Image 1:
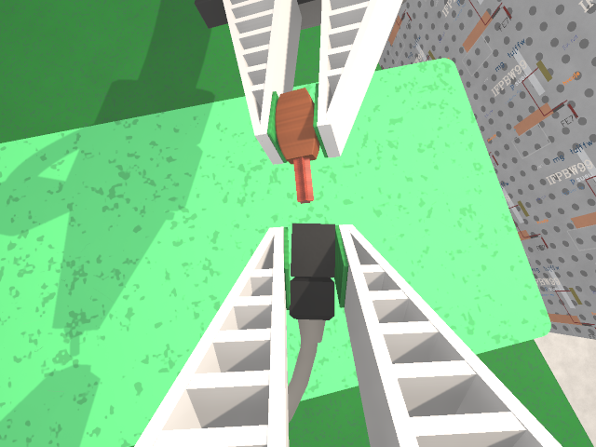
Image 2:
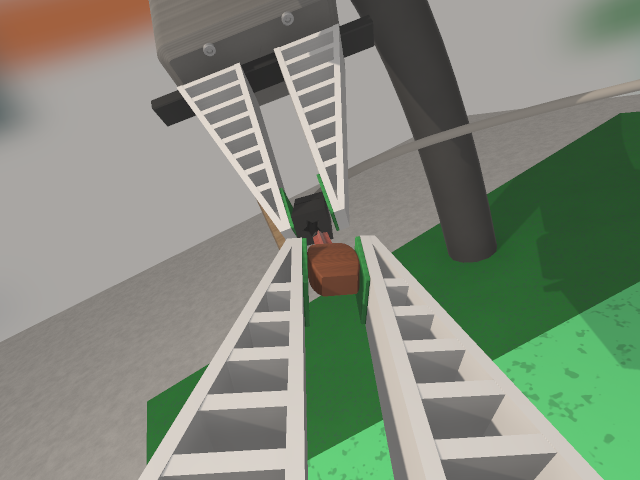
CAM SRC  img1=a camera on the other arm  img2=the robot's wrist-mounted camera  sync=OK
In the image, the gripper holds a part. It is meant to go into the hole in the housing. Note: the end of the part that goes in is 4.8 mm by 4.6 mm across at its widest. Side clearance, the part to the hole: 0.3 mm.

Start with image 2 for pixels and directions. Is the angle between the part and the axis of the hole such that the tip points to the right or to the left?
left
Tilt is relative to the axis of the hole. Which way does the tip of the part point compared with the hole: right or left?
Left
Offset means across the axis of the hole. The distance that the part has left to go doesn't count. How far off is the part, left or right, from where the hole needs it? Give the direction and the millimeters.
2.6 mm right
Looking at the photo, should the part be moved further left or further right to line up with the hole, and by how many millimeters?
Further left, 2.6 mm
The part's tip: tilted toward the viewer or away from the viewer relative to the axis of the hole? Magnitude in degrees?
2° away
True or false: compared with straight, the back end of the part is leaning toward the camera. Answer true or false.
true
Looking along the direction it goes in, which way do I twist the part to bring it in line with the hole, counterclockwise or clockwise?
Twist it 15° counterclockwise.
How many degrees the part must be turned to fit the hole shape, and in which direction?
15° counterclockwise
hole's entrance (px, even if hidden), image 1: (313, 226)
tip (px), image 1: (305, 201)
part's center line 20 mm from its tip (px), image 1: (299, 137)
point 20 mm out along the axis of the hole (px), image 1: (315, 159)
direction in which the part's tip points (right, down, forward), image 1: [0.09, 0.98, -0.17]
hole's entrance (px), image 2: (312, 228)
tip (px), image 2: (320, 236)
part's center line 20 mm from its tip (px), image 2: (330, 261)
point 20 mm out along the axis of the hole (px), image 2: (311, 252)
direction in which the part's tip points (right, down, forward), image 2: [-0.13, -0.33, 0.94]
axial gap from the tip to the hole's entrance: 7.4 mm
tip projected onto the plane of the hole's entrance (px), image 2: (320, 228)
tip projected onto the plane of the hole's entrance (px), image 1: (305, 227)
